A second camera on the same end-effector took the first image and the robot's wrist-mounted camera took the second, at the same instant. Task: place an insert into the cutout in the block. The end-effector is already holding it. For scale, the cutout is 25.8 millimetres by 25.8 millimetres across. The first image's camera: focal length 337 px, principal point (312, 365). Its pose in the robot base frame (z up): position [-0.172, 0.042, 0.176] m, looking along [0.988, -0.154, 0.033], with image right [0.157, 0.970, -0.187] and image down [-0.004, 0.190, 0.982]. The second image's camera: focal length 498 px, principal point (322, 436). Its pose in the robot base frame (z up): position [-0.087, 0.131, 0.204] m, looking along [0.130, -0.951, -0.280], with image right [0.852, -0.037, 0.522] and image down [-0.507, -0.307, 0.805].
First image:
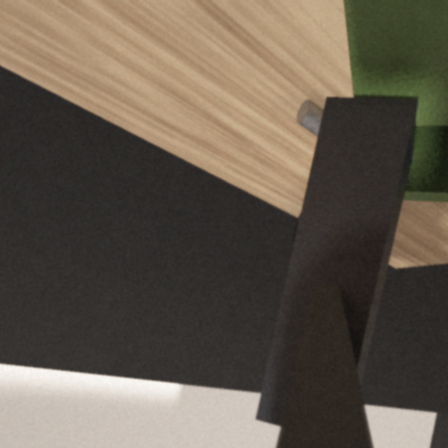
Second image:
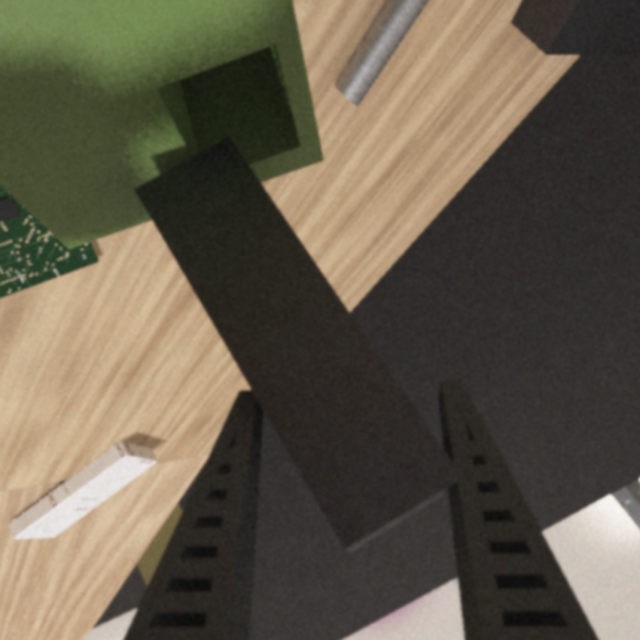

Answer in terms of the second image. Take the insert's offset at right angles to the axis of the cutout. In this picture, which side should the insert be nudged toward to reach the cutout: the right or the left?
It should be nudged toward the right.

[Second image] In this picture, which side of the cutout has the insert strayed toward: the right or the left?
It has strayed toward the left.

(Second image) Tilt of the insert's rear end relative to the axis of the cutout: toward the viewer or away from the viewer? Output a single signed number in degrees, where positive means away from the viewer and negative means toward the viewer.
-1

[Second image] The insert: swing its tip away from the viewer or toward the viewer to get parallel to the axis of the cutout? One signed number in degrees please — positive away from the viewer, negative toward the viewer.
-1

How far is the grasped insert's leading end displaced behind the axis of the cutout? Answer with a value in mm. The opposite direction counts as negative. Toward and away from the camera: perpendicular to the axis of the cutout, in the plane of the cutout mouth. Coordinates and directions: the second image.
15.7

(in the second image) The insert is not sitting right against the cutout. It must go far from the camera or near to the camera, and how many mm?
Near to the camera, by 15.7 mm.

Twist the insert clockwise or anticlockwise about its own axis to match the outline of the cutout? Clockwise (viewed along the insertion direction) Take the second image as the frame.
Anticlockwise

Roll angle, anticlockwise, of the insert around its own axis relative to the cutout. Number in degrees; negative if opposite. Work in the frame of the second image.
-3

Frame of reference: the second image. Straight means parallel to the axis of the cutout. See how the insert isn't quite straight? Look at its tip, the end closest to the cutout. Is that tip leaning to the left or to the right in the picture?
Left

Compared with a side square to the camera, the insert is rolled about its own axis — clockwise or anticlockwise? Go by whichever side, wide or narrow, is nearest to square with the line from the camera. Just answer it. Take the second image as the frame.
Clockwise

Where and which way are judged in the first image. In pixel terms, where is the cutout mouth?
(417, 162)

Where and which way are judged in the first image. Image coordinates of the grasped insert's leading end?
(373, 130)

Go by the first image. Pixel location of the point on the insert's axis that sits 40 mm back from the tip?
(344, 258)

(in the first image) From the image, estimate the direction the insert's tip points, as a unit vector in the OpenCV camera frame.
[0.22, -0.98, -0.02]

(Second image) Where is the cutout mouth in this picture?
(235, 120)

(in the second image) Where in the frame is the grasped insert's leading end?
(199, 200)

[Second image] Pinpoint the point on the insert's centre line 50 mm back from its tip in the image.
(297, 355)

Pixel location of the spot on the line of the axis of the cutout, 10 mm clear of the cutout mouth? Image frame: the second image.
(245, 154)

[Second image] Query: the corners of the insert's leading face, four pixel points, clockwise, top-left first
(133, 189), (229, 135), (253, 210), (175, 254)

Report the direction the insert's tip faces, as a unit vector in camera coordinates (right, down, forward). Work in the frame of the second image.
[-0.51, -0.82, 0.26]

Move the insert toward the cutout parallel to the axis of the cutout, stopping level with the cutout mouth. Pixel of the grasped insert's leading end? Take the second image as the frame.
(196, 185)

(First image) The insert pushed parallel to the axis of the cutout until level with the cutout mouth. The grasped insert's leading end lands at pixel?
(376, 118)

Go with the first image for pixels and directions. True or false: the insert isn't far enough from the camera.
True

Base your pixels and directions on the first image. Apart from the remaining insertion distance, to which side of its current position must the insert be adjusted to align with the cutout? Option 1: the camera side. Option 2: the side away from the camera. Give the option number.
2
